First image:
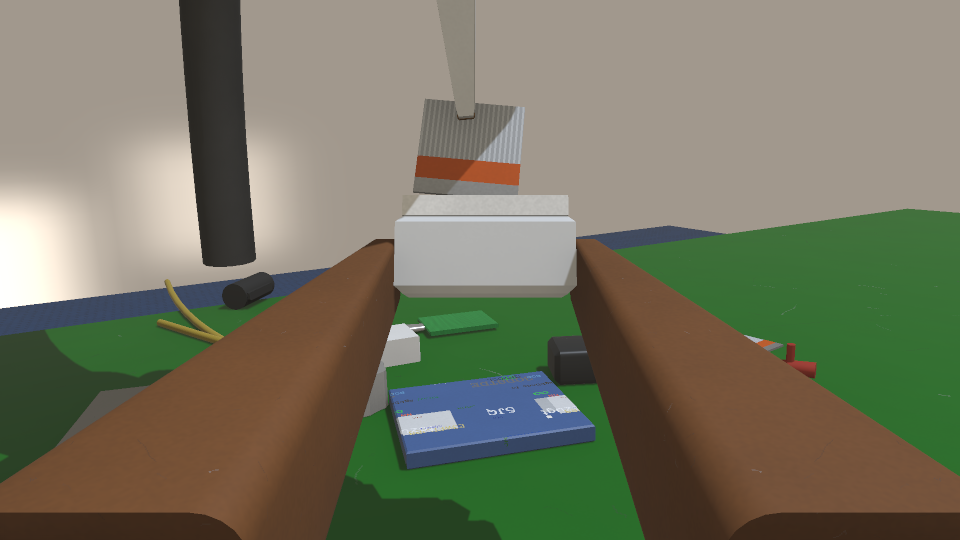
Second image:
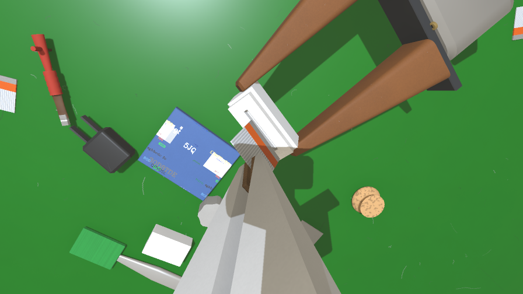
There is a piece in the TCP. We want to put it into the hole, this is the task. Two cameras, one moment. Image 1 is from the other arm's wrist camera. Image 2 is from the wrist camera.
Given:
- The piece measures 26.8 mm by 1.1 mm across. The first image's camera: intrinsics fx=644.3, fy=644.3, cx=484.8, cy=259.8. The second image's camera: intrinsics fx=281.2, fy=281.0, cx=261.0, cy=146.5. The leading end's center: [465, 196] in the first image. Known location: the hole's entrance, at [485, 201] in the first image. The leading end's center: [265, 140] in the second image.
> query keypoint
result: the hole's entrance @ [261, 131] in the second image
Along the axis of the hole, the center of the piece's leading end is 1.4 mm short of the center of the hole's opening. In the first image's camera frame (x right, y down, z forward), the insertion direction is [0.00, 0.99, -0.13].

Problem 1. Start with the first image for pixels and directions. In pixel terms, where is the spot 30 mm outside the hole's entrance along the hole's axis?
[485, 88]
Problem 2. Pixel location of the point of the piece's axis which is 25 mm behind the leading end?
[474, 108]
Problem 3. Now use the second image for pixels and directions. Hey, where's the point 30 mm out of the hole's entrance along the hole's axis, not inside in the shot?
[250, 157]
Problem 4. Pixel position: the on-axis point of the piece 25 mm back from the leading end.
[248, 162]
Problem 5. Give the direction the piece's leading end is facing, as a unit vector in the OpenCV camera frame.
[0.32, -0.44, 0.84]
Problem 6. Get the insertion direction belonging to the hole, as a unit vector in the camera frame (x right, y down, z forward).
[0.16, -0.45, 0.88]
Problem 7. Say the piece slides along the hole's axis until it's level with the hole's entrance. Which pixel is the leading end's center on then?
[265, 138]
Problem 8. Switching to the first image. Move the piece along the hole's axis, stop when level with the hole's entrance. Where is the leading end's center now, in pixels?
[465, 202]
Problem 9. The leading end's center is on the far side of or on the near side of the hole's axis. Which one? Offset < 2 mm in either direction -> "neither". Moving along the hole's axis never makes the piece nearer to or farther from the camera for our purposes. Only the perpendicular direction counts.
neither
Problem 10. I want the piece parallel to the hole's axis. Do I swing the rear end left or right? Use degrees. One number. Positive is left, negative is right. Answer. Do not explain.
5
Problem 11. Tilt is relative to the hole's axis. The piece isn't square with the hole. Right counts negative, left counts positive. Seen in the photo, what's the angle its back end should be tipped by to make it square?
5°
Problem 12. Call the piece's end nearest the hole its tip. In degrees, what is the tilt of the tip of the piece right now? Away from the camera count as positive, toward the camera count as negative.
-8°
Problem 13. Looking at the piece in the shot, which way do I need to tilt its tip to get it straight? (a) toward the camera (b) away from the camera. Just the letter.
b
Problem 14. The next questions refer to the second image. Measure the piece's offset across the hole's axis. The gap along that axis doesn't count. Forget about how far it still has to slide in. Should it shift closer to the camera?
Yes
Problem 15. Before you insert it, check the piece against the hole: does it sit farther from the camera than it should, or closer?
Farther
